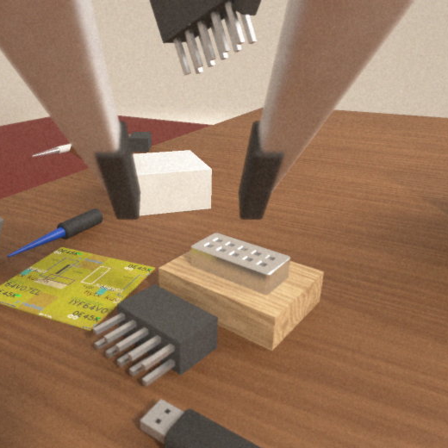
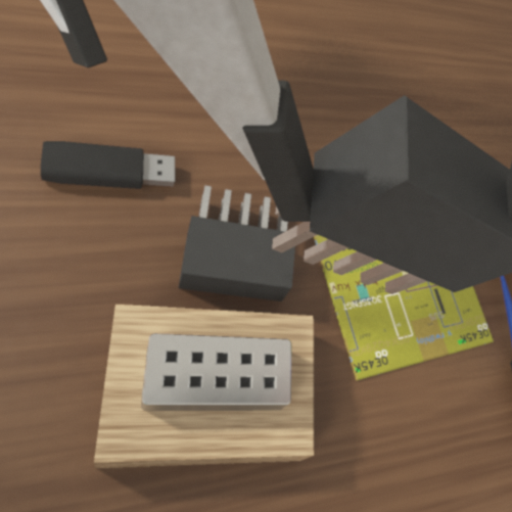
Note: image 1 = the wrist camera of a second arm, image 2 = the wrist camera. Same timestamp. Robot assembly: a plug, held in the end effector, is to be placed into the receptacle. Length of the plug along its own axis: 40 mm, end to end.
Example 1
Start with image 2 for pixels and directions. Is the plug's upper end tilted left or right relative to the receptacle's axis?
Right
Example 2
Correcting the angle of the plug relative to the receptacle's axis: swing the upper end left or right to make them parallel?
Left
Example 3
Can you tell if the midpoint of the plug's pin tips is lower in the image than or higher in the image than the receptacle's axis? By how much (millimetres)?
Higher, 6.5 mm
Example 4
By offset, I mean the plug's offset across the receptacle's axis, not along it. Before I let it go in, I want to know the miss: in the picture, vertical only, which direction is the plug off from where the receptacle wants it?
Up
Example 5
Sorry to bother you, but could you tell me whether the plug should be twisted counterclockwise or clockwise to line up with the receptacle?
Counterclockwise
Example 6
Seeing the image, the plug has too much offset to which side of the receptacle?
The right
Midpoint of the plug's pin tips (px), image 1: (218, 59)
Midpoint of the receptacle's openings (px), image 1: (239, 251)
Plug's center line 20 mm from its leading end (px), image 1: (204, 12)
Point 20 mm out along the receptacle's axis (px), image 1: (241, 215)
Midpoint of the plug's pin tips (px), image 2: (338, 252)
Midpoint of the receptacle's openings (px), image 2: (221, 369)
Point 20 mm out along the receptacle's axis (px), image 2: (231, 354)
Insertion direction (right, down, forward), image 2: [-0.40, 0.40, 0.82]
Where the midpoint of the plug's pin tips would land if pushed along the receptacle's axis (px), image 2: (259, 354)
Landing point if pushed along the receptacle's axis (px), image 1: (213, 248)
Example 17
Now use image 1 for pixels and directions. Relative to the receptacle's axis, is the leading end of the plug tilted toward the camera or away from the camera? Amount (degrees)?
Toward, 14°
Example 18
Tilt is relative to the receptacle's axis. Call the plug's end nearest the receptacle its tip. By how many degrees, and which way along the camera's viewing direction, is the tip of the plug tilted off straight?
14° toward the camera
